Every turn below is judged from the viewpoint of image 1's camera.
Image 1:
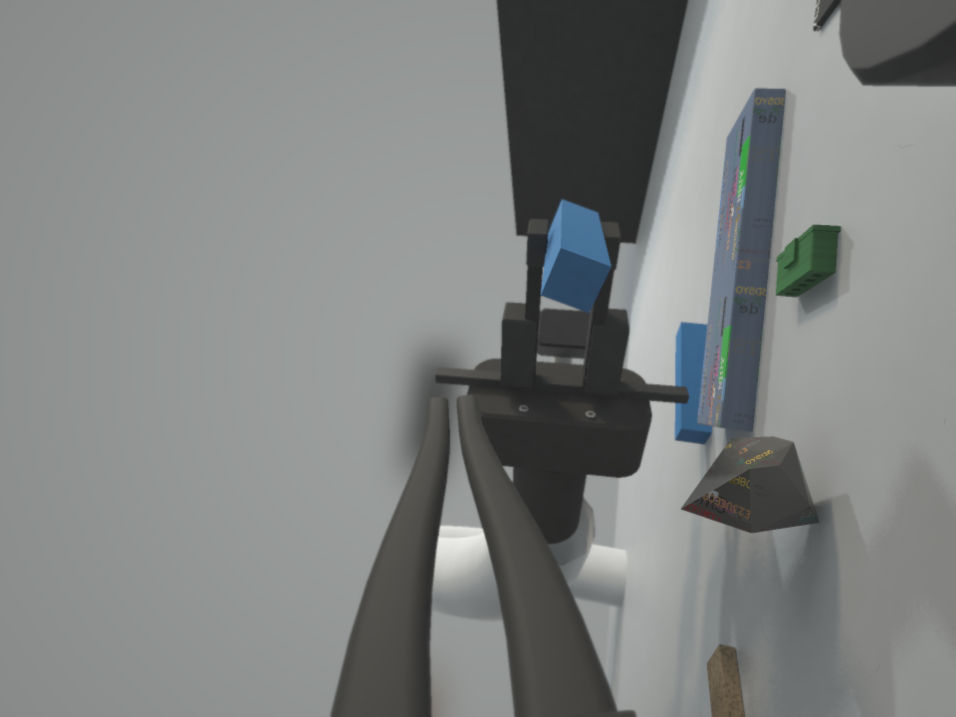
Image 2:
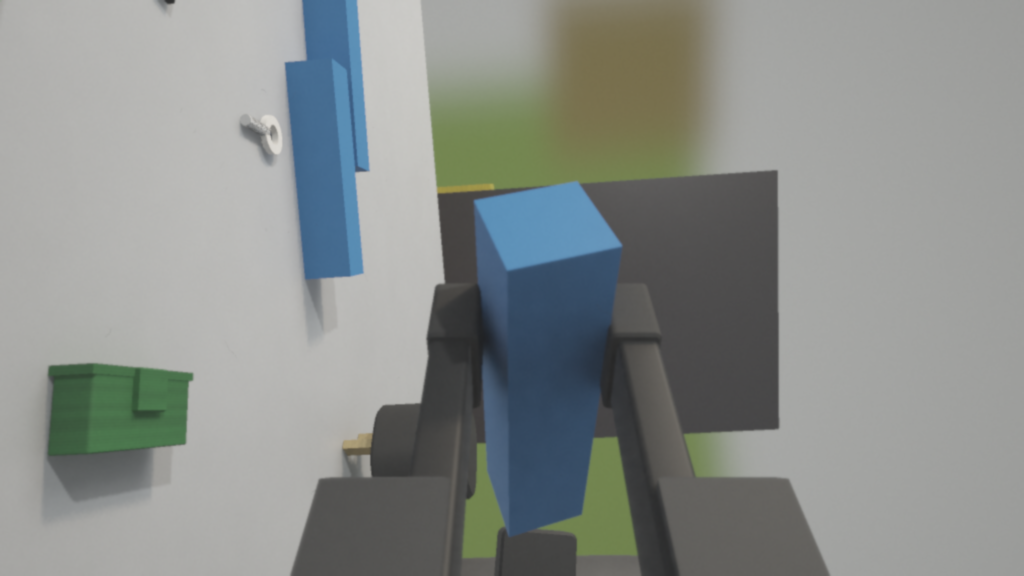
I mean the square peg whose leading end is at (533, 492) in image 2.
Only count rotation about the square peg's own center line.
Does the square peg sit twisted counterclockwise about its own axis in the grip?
no
